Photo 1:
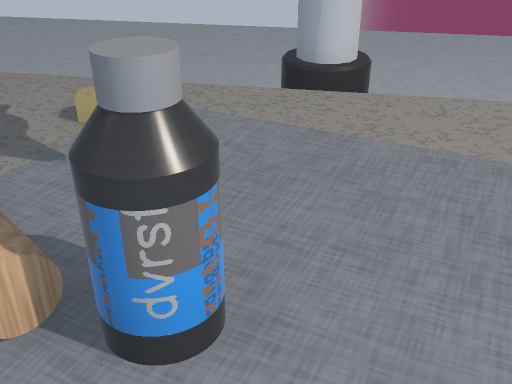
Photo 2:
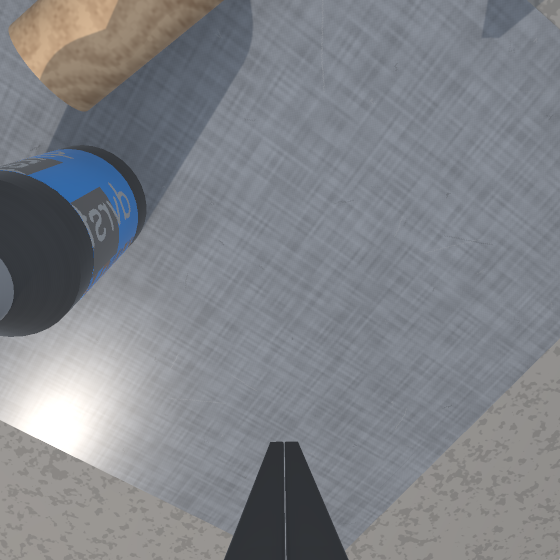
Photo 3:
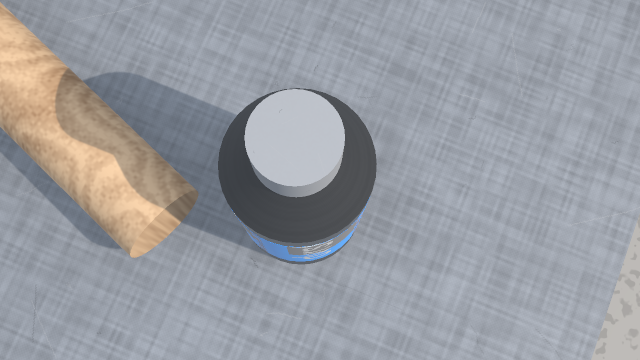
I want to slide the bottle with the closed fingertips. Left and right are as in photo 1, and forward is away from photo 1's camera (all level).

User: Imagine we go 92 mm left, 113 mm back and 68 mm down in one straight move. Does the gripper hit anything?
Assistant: No
